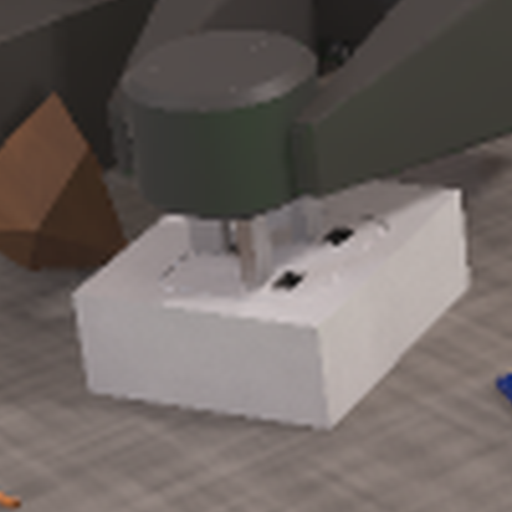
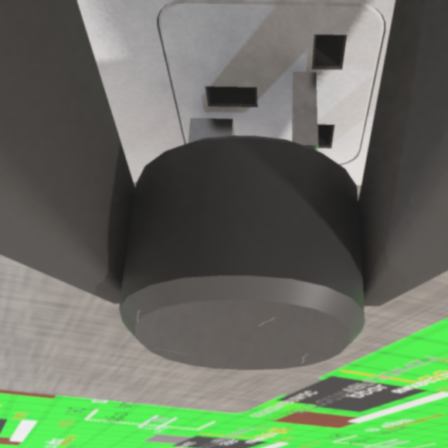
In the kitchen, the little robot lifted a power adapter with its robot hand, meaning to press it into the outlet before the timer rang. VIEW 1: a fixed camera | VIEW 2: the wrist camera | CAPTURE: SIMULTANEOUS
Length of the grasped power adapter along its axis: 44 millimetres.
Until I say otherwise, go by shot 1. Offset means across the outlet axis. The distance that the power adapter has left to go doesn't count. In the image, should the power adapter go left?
No

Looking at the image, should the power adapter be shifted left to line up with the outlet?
No

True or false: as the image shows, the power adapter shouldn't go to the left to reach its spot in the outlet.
True

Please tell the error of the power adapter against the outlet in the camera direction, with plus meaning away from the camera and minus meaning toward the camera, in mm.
-2.5 mm

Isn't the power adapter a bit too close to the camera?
Yes
